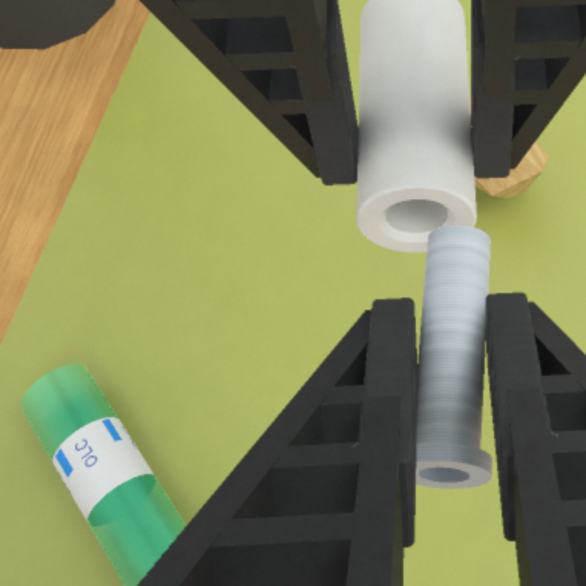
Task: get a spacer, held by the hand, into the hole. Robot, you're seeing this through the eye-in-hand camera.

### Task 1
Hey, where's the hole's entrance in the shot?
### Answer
[416, 221]
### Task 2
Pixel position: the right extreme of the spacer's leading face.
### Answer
[490, 241]
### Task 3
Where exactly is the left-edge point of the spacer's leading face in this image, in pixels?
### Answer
[427, 238]
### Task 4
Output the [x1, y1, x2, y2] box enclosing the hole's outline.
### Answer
[385, 203, 448, 238]
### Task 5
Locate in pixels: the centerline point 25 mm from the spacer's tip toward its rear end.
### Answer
[446, 434]
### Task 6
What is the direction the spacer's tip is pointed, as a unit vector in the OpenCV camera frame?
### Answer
[0.04, -0.82, 0.58]
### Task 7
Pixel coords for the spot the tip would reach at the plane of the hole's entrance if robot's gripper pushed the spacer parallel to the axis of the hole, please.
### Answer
[456, 176]
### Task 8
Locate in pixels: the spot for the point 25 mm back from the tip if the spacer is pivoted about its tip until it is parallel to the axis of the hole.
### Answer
[468, 425]
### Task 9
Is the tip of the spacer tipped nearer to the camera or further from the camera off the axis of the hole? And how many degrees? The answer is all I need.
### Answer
nearer, 6.1°
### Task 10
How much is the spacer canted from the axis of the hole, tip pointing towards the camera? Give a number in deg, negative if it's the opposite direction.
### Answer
6.1
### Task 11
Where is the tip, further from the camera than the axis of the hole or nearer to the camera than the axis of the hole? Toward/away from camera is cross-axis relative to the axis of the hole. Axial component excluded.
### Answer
nearer
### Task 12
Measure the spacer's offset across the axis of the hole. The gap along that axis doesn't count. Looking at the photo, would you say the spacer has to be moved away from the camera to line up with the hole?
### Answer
Yes
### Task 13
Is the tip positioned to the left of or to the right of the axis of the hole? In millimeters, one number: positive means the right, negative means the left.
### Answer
5.6
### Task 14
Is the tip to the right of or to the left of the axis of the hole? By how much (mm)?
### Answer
right, 5.6 mm
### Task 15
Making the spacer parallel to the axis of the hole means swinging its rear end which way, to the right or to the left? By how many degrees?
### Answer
right, 5.7°
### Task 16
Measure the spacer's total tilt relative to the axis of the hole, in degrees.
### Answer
8.4°
